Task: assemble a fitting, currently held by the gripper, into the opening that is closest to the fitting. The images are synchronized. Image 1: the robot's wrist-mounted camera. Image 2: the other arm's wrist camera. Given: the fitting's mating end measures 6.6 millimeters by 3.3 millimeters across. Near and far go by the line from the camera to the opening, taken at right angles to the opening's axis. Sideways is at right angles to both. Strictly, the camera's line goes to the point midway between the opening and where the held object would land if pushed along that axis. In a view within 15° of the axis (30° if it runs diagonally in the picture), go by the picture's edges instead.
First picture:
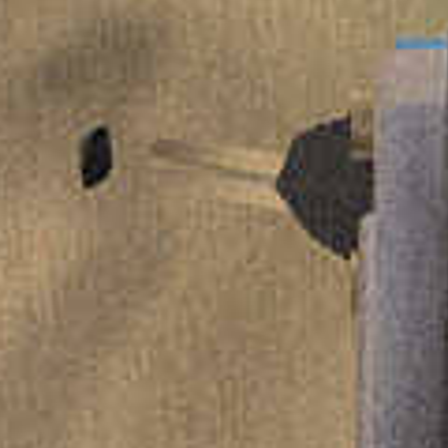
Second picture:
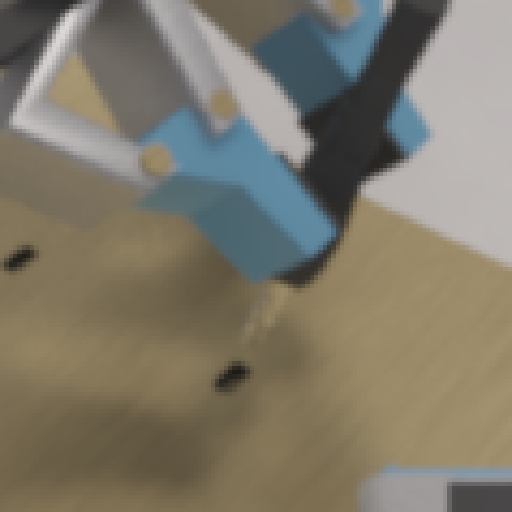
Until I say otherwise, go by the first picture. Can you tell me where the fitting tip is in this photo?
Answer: (165, 161)
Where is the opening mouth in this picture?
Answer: (96, 157)
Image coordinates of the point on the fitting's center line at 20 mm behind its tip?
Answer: (331, 191)
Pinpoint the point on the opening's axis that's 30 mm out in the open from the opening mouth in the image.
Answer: (295, 307)
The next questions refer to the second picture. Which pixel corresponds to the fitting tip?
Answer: (254, 333)
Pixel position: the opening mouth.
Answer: (231, 377)
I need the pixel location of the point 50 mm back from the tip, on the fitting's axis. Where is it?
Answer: (364, 115)
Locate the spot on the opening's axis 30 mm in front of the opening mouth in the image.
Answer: (230, 253)
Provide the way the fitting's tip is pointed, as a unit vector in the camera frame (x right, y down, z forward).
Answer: [-0.37, 0.74, 0.56]
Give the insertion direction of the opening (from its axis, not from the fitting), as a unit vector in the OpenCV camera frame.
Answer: [-0.04, 0.77, 0.63]
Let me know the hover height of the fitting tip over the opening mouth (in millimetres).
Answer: 9.3 mm
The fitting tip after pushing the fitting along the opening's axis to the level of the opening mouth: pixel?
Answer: (254, 369)
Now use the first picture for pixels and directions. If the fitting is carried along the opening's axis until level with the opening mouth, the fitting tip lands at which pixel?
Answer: (108, 120)
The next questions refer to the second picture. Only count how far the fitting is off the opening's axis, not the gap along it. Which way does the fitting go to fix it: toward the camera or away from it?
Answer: Toward the camera, 1.7 mm.
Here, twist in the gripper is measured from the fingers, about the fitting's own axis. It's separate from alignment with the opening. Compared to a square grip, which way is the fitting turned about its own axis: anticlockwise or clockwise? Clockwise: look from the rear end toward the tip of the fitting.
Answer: Anticlockwise
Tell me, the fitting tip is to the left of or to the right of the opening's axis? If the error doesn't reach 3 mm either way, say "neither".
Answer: Right
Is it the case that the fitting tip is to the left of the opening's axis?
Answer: No
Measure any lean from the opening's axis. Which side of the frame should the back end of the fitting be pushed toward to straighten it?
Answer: Left
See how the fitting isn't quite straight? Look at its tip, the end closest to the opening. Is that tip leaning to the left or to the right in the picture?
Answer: Left
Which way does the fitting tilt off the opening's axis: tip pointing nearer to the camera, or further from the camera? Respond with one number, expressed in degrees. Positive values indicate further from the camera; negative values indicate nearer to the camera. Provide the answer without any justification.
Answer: -1
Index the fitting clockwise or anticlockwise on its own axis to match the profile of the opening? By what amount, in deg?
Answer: Clockwise, 24°
